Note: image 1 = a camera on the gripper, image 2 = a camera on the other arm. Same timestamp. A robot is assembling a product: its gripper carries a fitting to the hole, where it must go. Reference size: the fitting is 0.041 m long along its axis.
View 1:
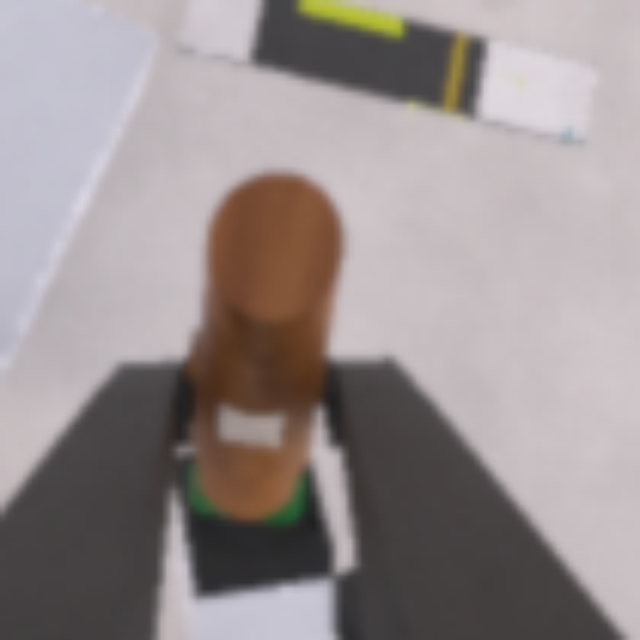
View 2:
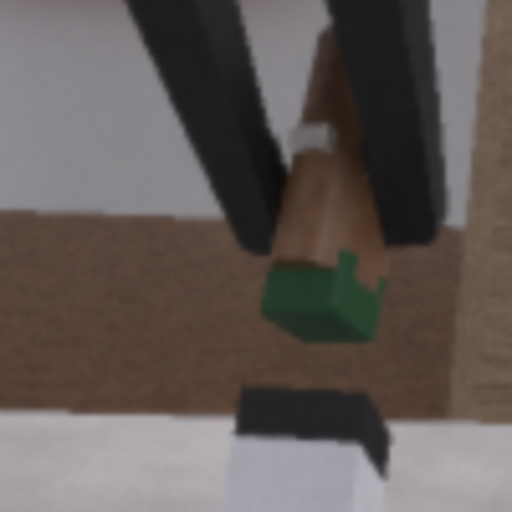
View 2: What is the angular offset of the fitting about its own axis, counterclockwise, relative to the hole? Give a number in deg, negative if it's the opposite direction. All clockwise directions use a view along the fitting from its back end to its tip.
-17

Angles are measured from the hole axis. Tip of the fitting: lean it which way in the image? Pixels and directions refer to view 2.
Right

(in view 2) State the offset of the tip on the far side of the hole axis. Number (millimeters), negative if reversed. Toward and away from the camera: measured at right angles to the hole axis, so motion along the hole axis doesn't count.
-3.7

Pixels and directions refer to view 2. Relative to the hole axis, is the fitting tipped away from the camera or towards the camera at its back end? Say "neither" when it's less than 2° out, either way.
towards

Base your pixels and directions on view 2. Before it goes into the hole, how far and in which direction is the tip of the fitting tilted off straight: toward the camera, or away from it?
5° away from the camera

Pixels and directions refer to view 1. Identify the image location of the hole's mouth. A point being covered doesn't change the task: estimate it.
(251, 499)

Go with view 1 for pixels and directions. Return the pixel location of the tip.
(248, 473)

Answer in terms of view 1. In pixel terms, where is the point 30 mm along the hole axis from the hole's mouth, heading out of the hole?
(248, 338)

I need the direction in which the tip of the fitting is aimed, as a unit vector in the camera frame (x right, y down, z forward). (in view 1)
[-0.08, 0.68, 0.73]

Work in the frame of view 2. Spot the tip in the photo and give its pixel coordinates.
(316, 328)

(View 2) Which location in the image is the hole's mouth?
(318, 411)

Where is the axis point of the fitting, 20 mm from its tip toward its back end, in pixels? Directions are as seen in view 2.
(344, 194)

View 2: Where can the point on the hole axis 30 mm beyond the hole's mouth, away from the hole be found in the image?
(348, 217)

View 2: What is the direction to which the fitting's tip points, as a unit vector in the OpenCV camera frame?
[-0.19, 0.97, -0.17]

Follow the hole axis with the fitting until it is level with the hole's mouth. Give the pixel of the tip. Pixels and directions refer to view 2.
(305, 400)

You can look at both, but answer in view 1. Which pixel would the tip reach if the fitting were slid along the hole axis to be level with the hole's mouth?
(249, 527)

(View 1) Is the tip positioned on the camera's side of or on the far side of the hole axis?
camera's side

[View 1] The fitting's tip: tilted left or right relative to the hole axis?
left
